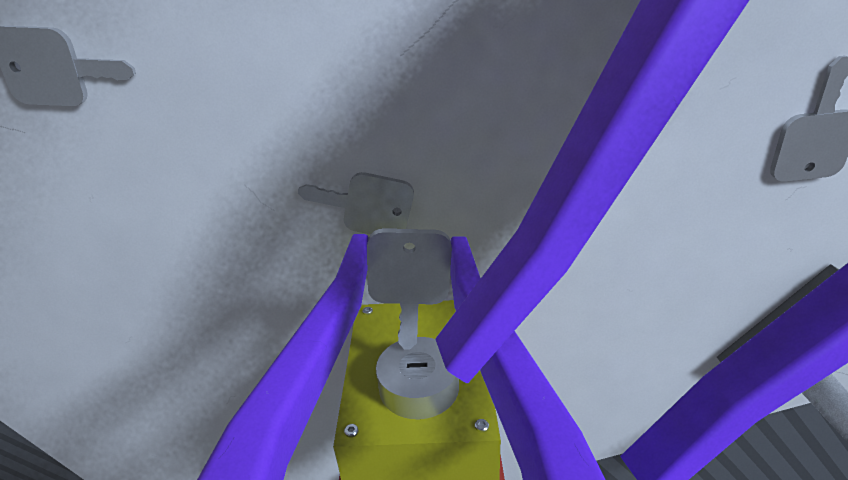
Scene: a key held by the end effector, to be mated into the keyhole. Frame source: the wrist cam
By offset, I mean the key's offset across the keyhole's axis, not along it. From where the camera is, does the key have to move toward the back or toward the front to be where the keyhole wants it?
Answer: front
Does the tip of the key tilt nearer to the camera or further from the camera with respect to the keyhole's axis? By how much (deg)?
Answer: Nearer, 3°
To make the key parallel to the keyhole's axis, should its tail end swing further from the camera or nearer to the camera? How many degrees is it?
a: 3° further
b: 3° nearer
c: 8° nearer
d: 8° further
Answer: b
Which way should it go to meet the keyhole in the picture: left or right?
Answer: Right
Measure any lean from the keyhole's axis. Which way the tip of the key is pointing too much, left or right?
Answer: It points too much to the left.
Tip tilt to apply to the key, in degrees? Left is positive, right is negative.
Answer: -5°
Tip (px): [407, 347]
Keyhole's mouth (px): [417, 365]
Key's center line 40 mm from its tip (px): [409, 252]
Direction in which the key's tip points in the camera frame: [-0.03, 0.88, 0.48]
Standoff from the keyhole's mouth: 0.0020 m
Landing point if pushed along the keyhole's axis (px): [407, 351]
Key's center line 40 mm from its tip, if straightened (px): [397, 256]
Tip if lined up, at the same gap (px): [416, 361]
